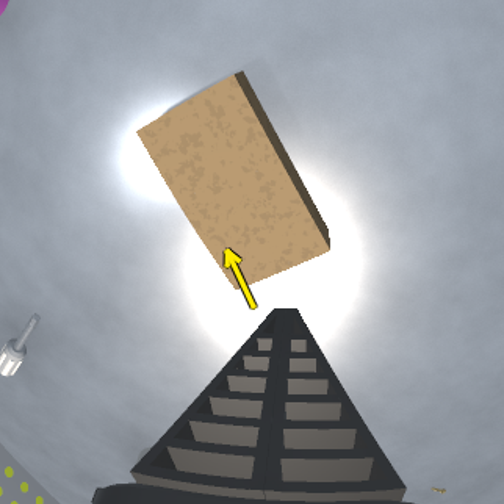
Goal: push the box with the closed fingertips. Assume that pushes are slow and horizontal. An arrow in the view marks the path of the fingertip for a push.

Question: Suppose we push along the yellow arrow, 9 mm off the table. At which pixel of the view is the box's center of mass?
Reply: (237, 184)

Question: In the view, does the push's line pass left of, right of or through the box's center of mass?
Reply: Left of it

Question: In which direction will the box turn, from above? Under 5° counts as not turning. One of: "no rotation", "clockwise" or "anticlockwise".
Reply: clockwise
